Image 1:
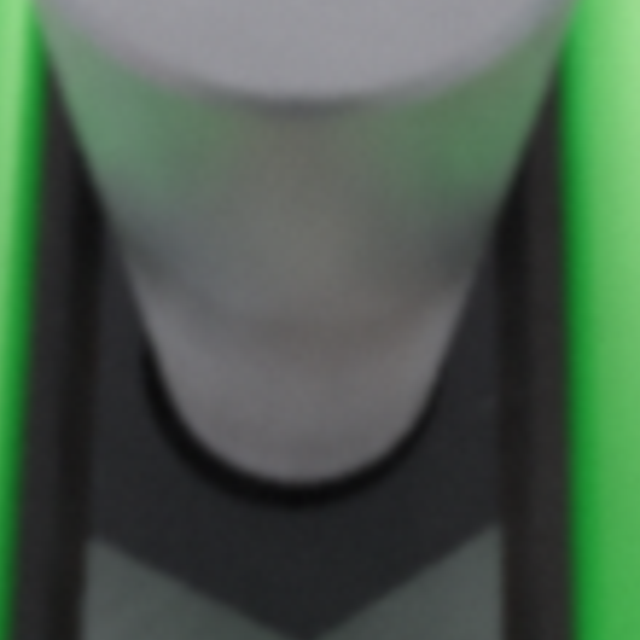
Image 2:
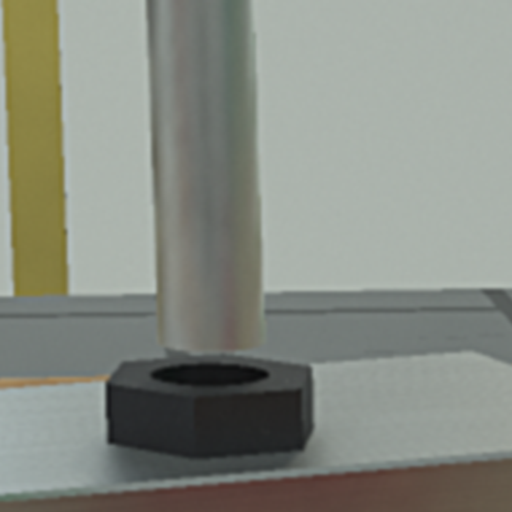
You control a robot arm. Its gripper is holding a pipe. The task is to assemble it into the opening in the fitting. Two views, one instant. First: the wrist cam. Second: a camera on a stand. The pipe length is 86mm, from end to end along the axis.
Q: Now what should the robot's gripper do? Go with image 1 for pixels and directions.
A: It's lined up and straight, so push it straight in.

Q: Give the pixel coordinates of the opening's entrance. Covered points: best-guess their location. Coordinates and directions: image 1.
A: (292, 358)

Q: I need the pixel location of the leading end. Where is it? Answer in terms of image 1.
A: (300, 342)

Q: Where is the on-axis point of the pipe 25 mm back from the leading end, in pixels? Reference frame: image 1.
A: (301, 262)

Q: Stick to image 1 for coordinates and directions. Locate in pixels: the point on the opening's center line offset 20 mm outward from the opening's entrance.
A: (293, 299)

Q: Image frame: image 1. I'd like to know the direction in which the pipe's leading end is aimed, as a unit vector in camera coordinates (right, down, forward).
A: [-0.01, 0.16, 0.99]

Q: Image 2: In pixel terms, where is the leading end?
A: (211, 342)

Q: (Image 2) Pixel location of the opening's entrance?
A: (209, 374)

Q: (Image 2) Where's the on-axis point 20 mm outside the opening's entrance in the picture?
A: (202, 167)

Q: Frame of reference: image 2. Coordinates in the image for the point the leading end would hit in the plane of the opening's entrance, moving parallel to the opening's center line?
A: (212, 373)

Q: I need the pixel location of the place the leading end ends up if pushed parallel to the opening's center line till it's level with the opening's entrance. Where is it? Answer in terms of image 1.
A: (299, 350)

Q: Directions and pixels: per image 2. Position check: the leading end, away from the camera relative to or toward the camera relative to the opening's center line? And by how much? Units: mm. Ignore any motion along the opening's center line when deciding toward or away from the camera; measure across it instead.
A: Away, 0.2 mm
